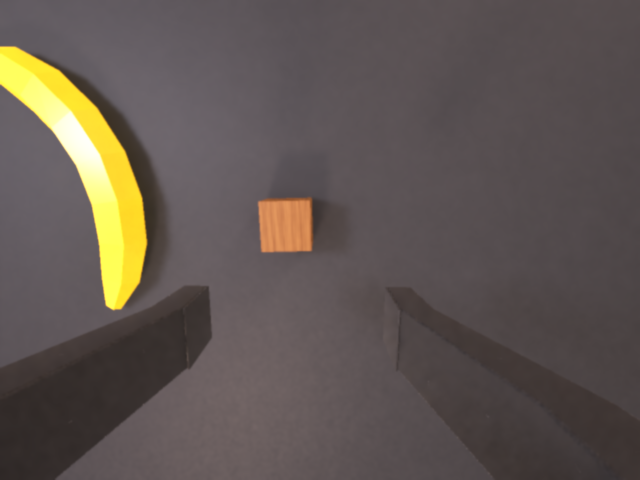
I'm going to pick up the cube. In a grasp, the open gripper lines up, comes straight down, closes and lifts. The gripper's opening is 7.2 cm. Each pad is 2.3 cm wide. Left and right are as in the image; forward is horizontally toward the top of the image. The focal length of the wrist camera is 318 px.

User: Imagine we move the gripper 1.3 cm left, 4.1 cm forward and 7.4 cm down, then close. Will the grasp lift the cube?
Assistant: Yes

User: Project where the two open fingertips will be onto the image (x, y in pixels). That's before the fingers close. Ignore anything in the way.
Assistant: (226, 201) and (342, 202)

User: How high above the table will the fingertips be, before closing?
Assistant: 1.5 cm
